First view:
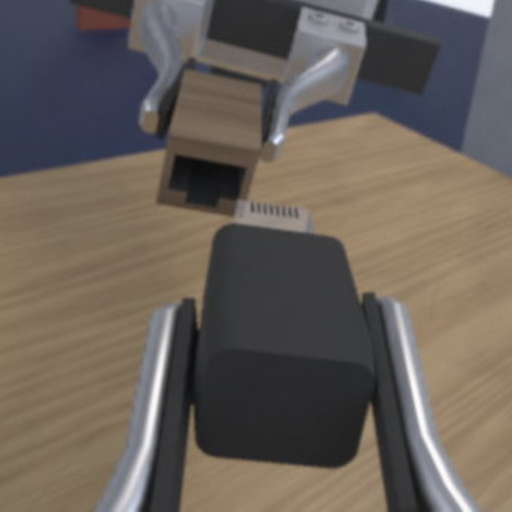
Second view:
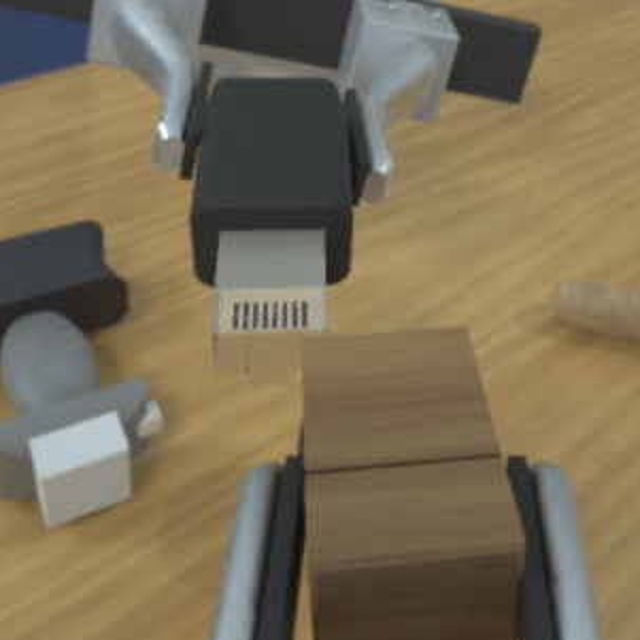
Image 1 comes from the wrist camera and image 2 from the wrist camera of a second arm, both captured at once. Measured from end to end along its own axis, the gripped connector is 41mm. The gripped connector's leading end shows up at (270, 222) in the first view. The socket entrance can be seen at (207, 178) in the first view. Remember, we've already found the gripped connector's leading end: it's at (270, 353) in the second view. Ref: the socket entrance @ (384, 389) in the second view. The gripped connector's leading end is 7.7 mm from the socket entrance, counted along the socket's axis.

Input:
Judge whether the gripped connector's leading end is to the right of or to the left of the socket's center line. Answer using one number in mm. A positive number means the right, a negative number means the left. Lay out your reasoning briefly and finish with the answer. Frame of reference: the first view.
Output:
Tip at (270, 222), socket at (207, 178)
Gap along the axis ≈ 7.7 mm
Pushed straight in, it lands at (269, 194)
Its miss has a component of 63.6 px to the right
Scale that way ≈ 5.9 px/mm
Offset = 63.6 / 5.9 = 10.8 mm
So: 10.8
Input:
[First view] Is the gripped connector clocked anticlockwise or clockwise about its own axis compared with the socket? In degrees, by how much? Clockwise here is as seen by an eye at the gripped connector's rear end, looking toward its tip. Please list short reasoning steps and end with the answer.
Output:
Across its tip, its midline runs from (234, 217) to (305, 227)
Matched to the socket, that would run from (234, 215) to (305, 229)
So it's rolled about 3° anticlockwise
So: Anticlockwise, 3°
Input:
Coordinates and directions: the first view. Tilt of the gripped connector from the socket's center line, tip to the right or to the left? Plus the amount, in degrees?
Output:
Left, 1°
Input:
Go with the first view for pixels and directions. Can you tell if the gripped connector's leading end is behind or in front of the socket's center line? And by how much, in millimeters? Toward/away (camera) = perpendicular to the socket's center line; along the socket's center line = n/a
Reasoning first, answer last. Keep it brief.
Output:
The first view: tip at (270, 222), socket at (207, 178)
The second view: tip at (270, 353), socket at (384, 389)
Let g be the gap along the axis, d the offset away from the first view's camera, and s the offset to the right in the first view
s ≈ 10.8 mm
In the first view it looks 5.8 mm out along the axis: 0.57 g + 0.82 d - 0.07 s = 5.8
In the second view it looks 5.4 mm out along the axis: 0.68 g - 0.71 d + 0.19 s = 5.4
Solving: g = 7.7 mm, d = 2.6 mm
So: Behind, 2.6 mm
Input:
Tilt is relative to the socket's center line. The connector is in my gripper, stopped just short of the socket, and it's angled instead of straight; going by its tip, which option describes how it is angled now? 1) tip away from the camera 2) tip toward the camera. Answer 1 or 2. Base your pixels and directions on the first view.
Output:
1
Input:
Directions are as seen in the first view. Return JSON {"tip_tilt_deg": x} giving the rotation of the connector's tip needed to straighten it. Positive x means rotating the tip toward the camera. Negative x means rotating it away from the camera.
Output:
{"tip_tilt_deg": 11}
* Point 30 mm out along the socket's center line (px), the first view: (188, 313)
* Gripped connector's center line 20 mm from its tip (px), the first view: (275, 293)
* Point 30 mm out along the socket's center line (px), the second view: (361, 222)
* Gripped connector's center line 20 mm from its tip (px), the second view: (273, 219)
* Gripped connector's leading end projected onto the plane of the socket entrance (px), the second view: (269, 406)
